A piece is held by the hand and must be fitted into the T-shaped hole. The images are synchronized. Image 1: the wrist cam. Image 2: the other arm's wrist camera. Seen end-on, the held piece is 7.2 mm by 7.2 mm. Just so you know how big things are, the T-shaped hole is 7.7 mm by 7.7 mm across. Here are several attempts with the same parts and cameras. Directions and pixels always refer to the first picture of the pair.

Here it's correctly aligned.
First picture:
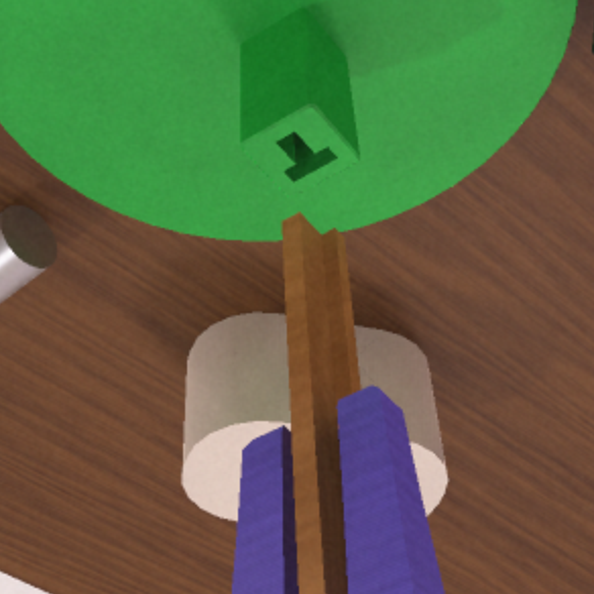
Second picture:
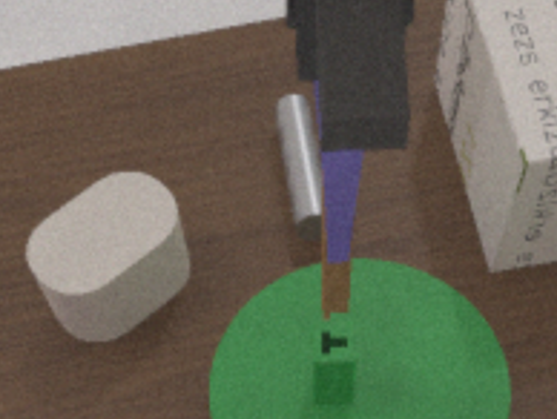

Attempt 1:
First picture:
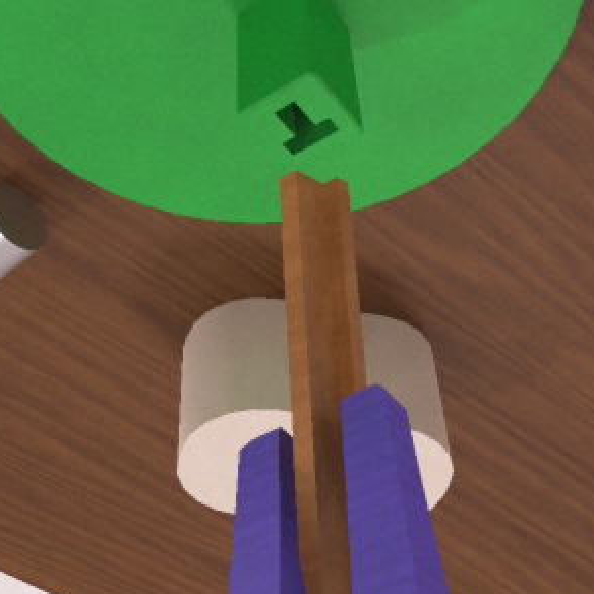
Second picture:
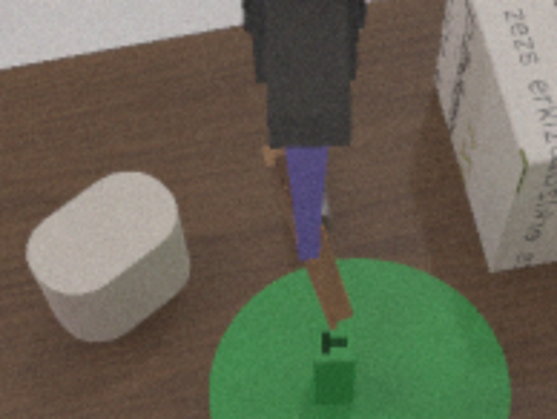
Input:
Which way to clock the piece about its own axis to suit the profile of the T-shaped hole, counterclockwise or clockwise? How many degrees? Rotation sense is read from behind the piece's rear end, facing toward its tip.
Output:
10° clockwise
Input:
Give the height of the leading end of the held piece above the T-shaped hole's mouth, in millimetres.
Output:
14.2
